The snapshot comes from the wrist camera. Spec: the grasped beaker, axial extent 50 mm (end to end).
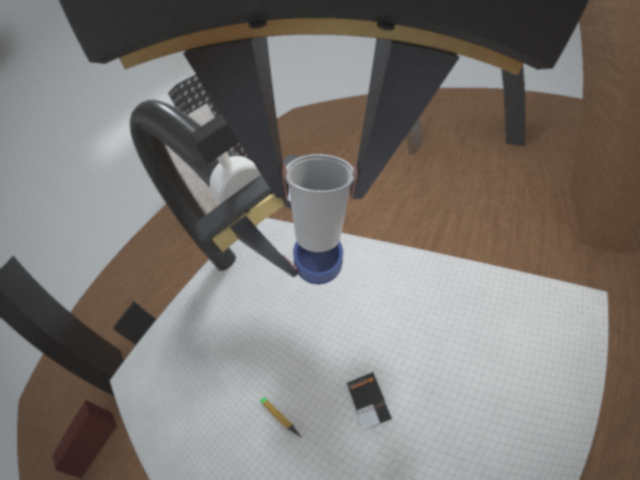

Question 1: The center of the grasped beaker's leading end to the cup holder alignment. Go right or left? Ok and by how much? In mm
0.2 mm right

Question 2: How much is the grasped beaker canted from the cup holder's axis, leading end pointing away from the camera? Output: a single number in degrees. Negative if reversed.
-19.2

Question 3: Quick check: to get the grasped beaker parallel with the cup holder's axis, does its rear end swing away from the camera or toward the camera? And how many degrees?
19.2 degrees toward

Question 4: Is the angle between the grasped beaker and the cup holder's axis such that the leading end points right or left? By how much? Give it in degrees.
0.9 degrees left

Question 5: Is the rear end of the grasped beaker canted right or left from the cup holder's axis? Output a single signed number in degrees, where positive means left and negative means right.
-0.9

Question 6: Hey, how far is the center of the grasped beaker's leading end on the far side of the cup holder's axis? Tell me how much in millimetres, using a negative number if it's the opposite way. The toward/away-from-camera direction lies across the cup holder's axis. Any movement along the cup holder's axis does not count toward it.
0.0

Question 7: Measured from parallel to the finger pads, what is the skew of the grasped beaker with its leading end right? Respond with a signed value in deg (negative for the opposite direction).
-0.8

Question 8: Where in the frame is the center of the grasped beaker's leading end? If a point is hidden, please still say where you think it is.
[317, 234]

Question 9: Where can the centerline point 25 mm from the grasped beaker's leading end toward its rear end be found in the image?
[318, 205]

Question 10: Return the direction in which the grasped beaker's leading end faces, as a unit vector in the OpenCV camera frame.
[-0.02, 0.67, 0.74]

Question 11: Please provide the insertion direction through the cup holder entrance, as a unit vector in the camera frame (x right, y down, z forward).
[-0.01, 0.39, 0.92]

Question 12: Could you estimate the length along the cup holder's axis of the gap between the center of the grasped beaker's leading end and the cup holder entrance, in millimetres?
34.0

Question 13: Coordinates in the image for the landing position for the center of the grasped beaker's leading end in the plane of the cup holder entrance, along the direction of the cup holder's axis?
[317, 251]

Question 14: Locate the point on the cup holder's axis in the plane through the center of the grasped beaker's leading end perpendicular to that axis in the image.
[318, 234]

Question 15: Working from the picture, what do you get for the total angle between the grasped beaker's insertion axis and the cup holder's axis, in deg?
19.2
